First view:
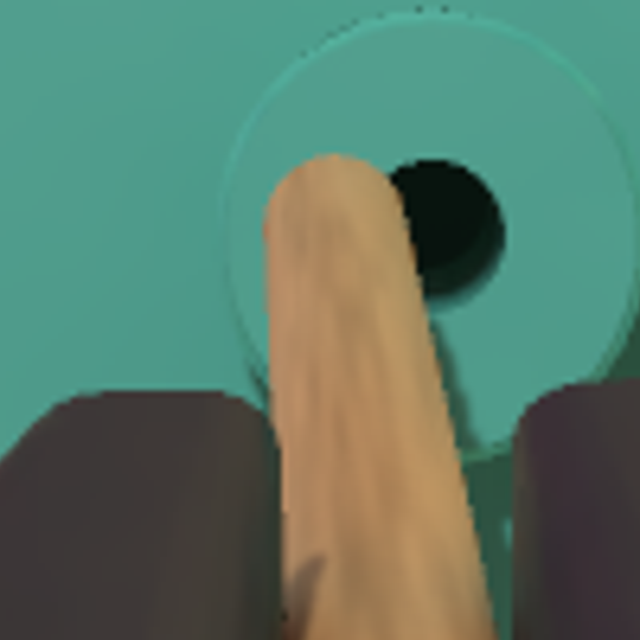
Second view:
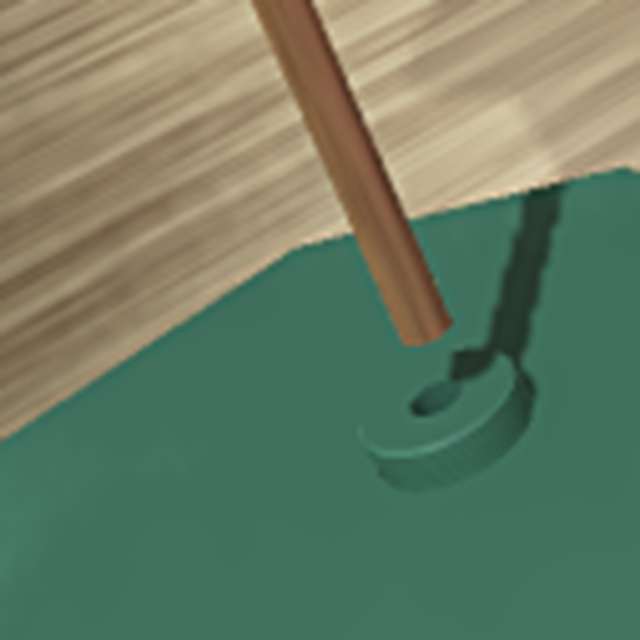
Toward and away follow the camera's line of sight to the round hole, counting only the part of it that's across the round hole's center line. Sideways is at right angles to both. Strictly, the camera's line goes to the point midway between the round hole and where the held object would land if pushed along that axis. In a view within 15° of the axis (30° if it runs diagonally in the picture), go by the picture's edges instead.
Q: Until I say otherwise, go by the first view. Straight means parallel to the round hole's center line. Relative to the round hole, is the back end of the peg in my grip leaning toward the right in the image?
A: Yes

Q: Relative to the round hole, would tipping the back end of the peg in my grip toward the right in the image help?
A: No

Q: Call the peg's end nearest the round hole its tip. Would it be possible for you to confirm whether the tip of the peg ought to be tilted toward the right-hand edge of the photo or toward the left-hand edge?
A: It ought to be tilted toward the right-hand edge.

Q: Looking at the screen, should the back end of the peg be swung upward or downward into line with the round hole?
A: upward

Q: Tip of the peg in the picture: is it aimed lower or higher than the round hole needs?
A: higher

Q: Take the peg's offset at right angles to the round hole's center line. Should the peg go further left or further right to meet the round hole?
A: right
